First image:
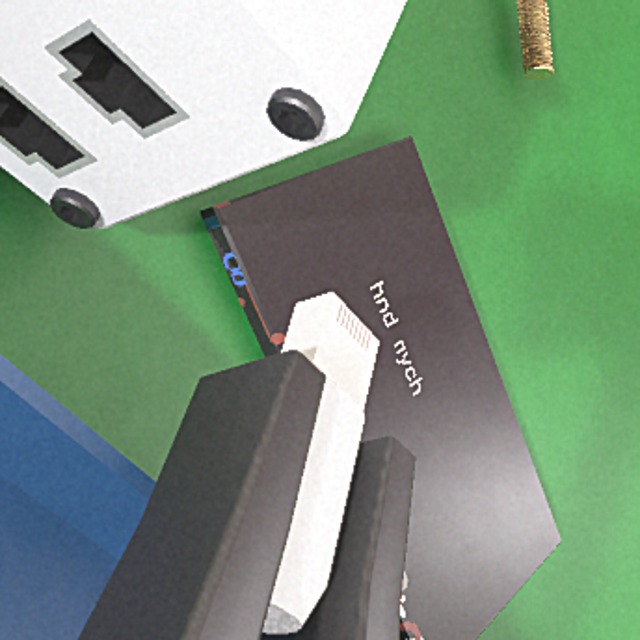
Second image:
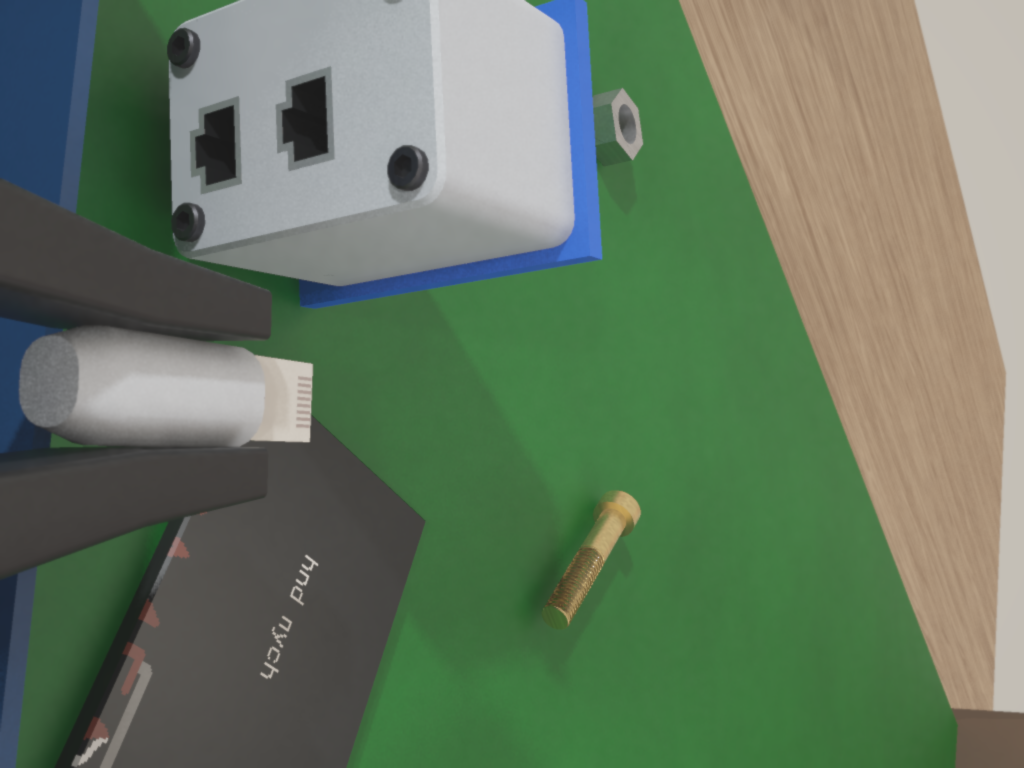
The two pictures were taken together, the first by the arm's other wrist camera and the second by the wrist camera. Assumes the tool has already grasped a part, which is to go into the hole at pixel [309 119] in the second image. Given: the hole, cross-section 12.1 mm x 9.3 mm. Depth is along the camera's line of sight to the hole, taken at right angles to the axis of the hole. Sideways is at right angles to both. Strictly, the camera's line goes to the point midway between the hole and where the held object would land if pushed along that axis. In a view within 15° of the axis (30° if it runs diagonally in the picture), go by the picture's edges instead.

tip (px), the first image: x=338, y=321
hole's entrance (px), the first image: x=118, y=82
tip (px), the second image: x=293, y=402
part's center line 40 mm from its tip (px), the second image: x=97, y=385
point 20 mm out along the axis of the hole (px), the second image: x=209, y=82
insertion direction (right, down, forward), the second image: [0.53, 0.05, 0.85]
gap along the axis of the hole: 1.6 mm
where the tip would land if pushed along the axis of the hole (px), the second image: x=300, y=403
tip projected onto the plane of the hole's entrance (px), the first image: x=342, y=313
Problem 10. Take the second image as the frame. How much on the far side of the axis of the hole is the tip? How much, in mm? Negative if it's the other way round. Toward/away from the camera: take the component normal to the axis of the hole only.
-9.4
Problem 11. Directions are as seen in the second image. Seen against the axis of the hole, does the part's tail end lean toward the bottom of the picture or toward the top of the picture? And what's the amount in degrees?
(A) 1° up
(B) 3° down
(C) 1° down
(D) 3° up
D
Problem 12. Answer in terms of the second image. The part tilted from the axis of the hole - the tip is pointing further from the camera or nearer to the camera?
further
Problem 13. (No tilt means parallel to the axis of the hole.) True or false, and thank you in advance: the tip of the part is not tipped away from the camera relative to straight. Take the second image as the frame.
False
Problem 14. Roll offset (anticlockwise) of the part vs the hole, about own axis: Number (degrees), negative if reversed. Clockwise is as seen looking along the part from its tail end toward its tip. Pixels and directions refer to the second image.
-5
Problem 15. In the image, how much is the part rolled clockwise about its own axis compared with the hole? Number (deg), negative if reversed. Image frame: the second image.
+5
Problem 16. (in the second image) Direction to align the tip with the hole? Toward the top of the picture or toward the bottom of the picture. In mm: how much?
up, 42.5 mm
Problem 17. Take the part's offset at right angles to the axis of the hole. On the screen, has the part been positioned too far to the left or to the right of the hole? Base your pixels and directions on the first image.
It has been positioned too far to the right.
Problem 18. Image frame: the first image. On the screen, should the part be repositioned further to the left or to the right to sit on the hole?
It should be repositioned further to the left.
